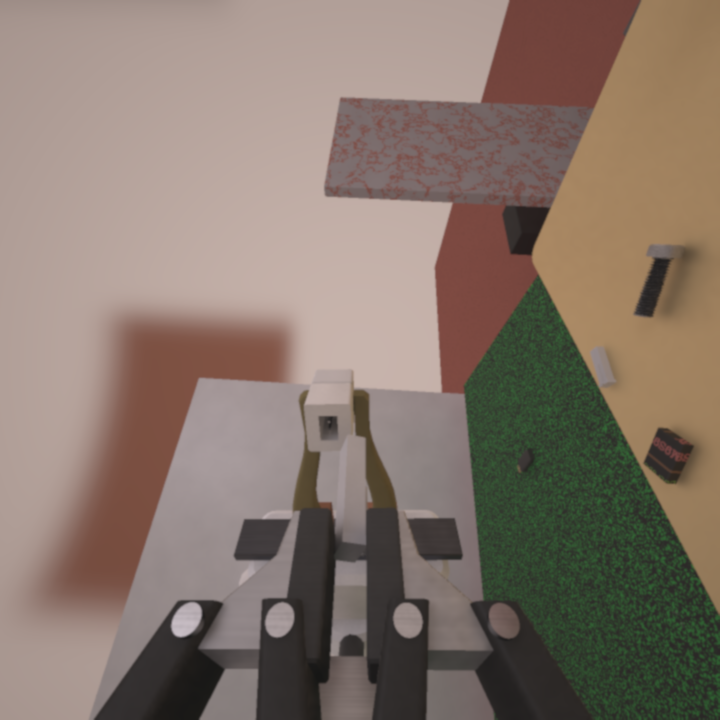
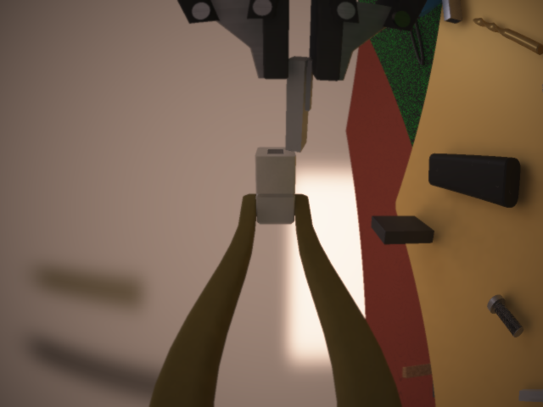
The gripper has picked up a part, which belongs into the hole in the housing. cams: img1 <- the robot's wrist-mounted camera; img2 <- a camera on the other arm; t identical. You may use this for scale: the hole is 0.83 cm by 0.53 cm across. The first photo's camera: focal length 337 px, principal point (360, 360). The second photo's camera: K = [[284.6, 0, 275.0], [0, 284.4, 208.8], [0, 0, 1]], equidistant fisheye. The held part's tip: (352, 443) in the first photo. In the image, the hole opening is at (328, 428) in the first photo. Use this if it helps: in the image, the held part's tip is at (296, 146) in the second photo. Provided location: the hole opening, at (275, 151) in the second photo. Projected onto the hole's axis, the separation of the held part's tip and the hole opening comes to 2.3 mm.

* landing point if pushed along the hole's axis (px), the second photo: (296, 153)

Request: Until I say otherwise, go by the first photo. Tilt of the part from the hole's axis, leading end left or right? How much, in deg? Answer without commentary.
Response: 2° left

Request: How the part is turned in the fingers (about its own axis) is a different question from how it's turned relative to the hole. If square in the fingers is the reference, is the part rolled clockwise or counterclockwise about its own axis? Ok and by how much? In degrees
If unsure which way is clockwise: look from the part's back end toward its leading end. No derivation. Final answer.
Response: 19° clockwise
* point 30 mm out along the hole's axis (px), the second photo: (275, 62)
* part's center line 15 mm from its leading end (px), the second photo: (298, 102)
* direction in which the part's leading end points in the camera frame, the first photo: [0.01, -0.62, 0.78]

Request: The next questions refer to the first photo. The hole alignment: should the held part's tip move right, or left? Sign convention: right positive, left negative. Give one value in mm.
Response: -7.2

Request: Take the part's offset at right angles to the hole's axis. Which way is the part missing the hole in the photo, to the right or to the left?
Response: It's missing it to the right.
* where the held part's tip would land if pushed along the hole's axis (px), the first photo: (352, 438)
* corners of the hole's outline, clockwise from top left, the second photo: (268, 149), (283, 149), (283, 153), (267, 153)

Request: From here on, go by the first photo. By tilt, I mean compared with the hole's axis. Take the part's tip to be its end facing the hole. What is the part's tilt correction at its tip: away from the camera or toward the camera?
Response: The tip needs 15° away from the camera.

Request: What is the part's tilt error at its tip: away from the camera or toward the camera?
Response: The tip is off by 15° toward the camera.

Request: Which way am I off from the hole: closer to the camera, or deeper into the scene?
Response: Deeper into the scene.

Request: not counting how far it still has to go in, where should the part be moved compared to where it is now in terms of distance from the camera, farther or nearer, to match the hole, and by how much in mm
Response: nearer, 2.6 mm
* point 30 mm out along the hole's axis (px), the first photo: (313, 514)

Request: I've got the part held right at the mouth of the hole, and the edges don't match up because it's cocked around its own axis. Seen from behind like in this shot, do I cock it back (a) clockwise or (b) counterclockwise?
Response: b

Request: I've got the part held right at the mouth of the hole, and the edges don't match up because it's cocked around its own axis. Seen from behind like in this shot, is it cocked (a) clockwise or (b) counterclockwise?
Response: a
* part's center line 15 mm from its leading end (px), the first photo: (350, 493)

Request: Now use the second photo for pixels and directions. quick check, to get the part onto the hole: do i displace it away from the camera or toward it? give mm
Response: away from the camera, 3.4 mm

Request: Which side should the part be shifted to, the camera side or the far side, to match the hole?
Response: The far side, 3.4 mm.
